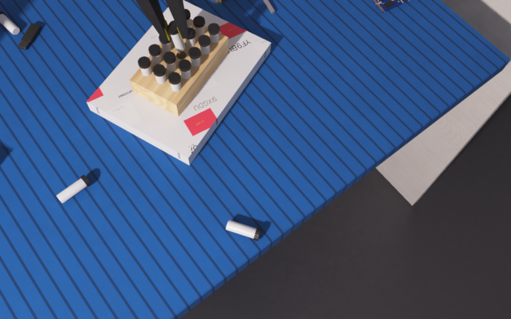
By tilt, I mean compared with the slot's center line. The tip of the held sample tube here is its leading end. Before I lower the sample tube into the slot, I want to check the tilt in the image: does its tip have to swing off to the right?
No

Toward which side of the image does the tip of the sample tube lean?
Right

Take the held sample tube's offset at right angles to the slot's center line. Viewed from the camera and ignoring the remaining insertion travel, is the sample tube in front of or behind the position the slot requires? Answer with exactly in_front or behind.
behind

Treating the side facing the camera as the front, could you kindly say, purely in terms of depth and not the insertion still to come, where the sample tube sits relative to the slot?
Behind it
